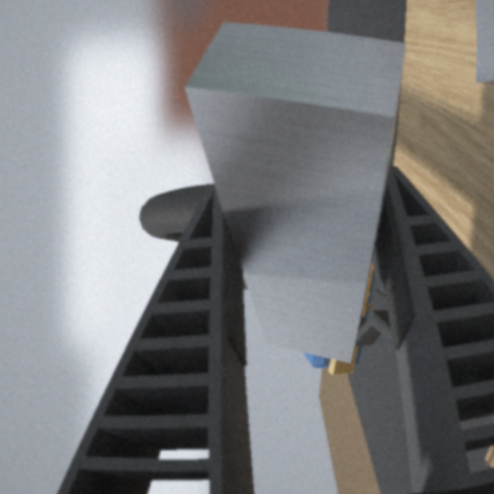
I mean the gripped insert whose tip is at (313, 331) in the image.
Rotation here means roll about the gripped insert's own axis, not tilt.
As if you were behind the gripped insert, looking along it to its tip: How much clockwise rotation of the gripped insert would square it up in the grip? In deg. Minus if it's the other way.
-20
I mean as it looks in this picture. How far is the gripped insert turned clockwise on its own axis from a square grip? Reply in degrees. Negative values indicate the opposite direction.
20
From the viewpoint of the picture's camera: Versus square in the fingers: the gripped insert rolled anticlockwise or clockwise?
Clockwise
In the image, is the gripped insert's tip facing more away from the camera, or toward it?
Away
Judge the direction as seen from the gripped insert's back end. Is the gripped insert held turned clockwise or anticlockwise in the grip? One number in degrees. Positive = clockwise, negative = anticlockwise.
20
